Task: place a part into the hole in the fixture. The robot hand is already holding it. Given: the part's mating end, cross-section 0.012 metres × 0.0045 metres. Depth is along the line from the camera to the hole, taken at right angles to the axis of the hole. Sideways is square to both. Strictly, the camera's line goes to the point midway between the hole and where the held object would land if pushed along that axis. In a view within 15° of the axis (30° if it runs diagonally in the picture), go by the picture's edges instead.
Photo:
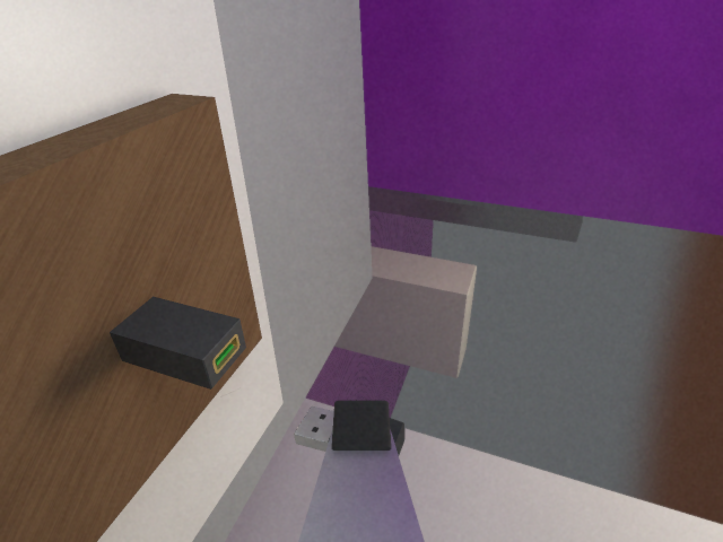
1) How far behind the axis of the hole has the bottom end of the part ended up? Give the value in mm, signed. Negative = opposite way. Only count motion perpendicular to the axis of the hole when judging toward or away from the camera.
-0.2
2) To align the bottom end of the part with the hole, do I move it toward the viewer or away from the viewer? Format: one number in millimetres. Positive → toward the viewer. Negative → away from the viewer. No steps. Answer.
-0.2
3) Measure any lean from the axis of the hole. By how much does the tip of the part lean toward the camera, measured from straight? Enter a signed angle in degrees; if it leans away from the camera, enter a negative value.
-5°
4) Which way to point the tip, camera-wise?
Toward the camera.
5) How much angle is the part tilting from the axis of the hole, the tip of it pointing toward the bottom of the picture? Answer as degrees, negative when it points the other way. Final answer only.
+4
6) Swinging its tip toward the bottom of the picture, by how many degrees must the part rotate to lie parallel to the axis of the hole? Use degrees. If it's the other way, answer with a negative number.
-4
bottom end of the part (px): (303, 424)
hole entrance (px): (226, 353)
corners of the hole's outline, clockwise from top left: (235, 336), (238, 346), (217, 370), (214, 360)
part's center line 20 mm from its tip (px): (363, 439)
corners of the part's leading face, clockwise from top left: (311, 405), (313, 415), (295, 444), (293, 433)
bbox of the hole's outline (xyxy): [214, 336, 238, 370]
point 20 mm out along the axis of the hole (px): (277, 368)
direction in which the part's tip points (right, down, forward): [-0.93, -0.10, 0.36]
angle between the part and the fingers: 69°
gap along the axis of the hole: 34.6 mm
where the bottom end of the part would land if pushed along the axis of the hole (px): (211, 394)
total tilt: 6°
